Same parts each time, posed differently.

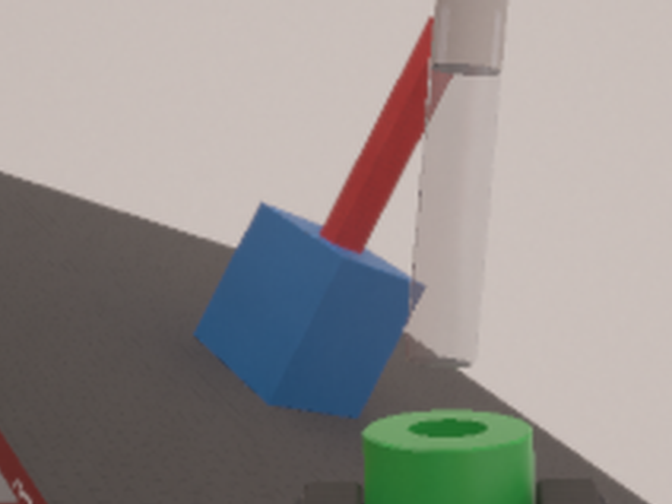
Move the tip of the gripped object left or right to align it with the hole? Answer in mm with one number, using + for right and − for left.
1.0

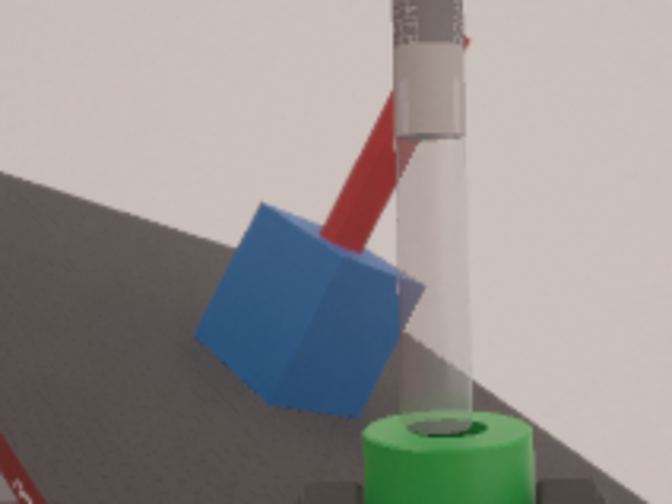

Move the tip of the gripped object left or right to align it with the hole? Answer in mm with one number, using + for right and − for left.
1.6
